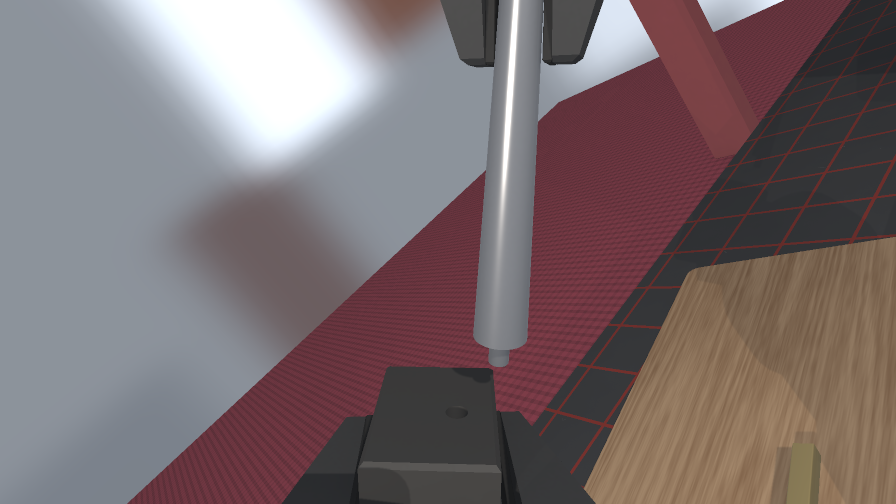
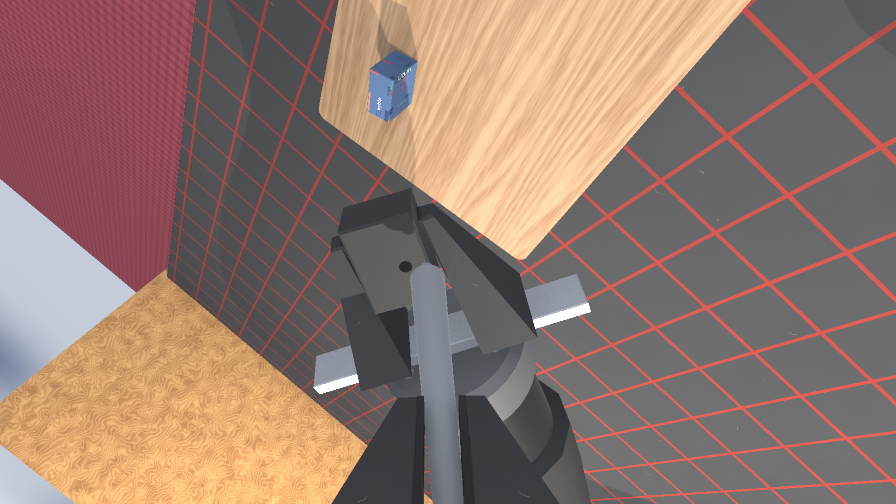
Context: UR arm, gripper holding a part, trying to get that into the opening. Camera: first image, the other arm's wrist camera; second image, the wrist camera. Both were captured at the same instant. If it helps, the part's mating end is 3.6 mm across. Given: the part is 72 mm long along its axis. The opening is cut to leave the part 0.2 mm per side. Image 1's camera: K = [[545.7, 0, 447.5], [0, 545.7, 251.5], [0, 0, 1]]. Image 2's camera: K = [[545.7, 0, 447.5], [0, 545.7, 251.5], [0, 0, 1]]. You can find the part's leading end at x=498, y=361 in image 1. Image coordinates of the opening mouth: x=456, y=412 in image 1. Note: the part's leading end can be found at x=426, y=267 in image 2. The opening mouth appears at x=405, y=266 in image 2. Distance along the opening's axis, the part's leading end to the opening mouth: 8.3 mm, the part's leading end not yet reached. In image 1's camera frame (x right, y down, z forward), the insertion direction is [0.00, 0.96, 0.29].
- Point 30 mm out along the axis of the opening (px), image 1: x=458, y=249
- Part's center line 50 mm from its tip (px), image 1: x=517, y=62
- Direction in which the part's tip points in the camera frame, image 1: [-0.02, 0.94, 0.35]
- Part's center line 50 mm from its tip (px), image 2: x=440, y=412
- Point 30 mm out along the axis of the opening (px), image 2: x=403, y=333
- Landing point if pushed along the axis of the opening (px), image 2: x=425, y=251
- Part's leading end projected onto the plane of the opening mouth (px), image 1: x=497, y=402
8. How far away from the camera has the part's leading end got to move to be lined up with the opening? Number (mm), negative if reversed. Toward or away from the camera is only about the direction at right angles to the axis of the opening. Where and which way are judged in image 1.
-3
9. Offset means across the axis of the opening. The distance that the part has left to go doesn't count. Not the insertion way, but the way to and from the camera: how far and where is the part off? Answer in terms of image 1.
3 mm too far from the camera
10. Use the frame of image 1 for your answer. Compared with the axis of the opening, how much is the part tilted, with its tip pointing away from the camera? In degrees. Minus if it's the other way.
3
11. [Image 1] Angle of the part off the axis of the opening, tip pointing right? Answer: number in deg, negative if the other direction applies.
-1
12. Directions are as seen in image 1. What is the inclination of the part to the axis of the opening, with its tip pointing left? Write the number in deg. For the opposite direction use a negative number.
1
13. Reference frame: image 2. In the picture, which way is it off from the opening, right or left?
right
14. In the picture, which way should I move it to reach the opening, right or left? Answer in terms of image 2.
left
